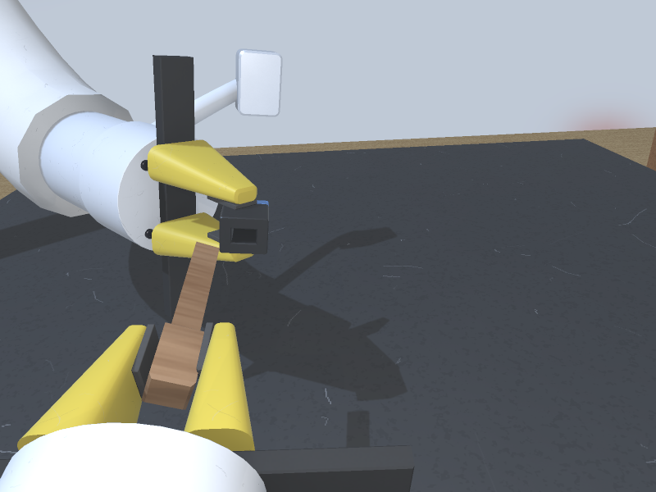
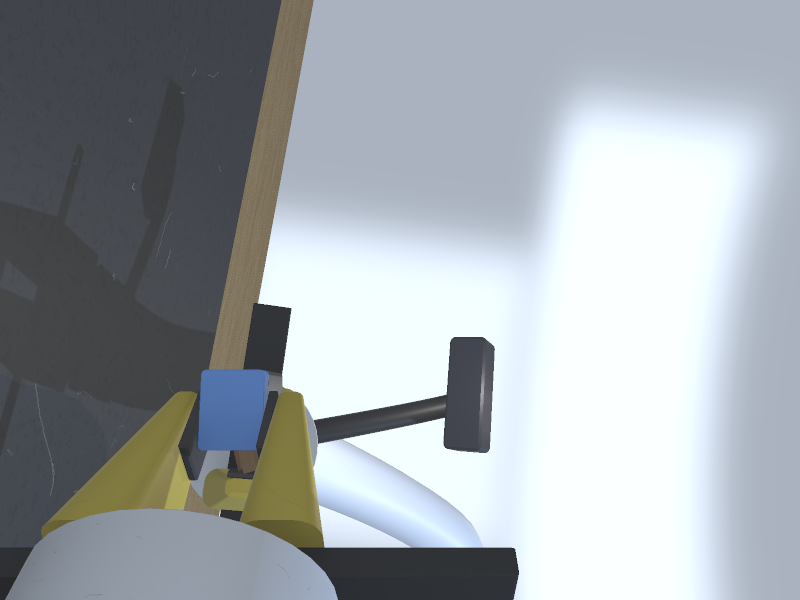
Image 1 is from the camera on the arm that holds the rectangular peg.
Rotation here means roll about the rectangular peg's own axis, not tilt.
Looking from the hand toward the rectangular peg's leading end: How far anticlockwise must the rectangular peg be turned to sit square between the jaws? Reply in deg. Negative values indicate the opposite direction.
22
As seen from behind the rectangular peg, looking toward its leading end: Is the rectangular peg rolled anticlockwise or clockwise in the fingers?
clockwise
